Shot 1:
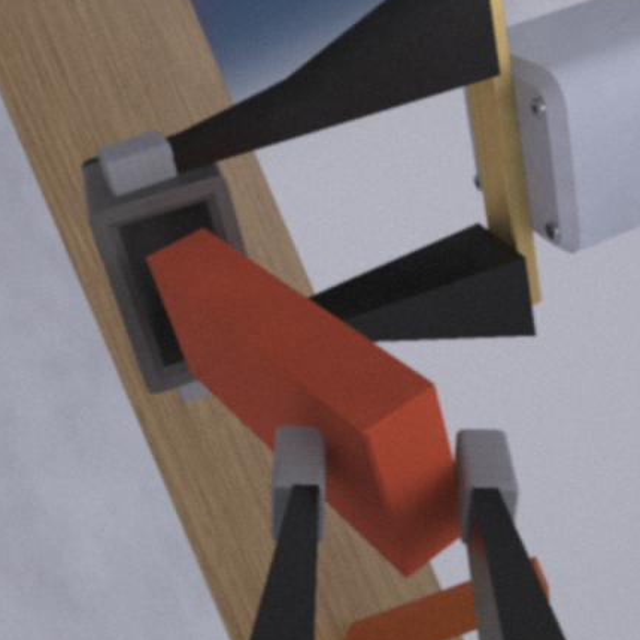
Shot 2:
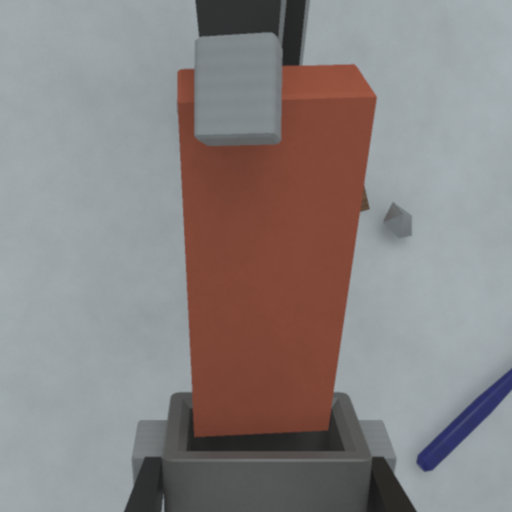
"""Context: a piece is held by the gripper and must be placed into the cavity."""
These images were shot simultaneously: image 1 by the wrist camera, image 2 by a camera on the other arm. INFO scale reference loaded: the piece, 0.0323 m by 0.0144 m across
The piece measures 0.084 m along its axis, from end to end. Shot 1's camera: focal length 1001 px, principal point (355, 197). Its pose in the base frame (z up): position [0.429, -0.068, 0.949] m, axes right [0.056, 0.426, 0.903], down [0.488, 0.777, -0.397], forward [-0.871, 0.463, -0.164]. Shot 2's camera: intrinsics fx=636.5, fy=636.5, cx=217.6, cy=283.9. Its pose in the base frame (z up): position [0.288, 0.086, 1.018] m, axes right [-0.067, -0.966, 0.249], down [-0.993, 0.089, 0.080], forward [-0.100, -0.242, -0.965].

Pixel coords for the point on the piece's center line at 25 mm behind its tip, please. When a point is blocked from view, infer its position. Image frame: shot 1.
(248, 343)
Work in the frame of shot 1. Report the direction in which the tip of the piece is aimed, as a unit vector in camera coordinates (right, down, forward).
[-0.56, -0.27, 0.78]
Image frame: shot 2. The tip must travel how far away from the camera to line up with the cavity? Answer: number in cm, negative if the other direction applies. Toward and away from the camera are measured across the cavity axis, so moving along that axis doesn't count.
0.1
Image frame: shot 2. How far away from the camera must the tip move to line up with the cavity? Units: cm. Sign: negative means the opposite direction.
0.1
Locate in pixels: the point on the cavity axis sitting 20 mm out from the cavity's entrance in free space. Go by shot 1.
(199, 332)
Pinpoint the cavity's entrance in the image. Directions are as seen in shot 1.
(186, 289)
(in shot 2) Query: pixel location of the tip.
(258, 412)
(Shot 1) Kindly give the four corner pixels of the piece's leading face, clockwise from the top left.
(148, 257), (200, 230), (239, 340), (191, 368)
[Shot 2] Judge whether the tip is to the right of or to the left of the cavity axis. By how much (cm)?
Left, 0.1 cm
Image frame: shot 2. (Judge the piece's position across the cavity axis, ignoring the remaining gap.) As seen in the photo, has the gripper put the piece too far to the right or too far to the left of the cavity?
It has put it too far to the left.
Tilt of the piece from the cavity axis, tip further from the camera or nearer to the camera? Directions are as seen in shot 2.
Further
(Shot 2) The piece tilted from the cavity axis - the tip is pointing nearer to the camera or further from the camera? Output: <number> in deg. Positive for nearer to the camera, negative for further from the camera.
-17
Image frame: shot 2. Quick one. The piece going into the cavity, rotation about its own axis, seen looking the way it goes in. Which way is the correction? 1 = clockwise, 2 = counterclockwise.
1
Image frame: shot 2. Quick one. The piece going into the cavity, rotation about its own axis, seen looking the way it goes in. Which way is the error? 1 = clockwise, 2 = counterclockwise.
2
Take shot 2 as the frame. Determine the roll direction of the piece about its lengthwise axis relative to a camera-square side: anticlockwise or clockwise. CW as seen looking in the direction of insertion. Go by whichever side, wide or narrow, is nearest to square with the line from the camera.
Anticlockwise
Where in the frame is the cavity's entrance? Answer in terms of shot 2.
(263, 422)
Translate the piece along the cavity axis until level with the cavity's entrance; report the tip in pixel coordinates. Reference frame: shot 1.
(193, 293)
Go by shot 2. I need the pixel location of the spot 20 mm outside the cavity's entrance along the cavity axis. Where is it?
(265, 351)
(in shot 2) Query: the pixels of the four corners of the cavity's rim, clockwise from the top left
(189, 401), (332, 401), (346, 446), (186, 446)
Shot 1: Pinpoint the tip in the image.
(195, 301)
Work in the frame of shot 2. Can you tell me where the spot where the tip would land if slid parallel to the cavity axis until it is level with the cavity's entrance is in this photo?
(257, 425)
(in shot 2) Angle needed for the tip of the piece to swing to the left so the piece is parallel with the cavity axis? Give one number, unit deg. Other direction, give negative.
-1
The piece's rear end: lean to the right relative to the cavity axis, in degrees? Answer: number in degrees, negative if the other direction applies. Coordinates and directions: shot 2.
1
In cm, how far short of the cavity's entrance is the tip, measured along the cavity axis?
0.4 cm
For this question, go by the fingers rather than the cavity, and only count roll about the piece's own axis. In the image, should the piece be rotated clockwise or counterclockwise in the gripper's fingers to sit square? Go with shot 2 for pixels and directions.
clockwise
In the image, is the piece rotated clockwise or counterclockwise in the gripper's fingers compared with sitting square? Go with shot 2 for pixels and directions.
counterclockwise
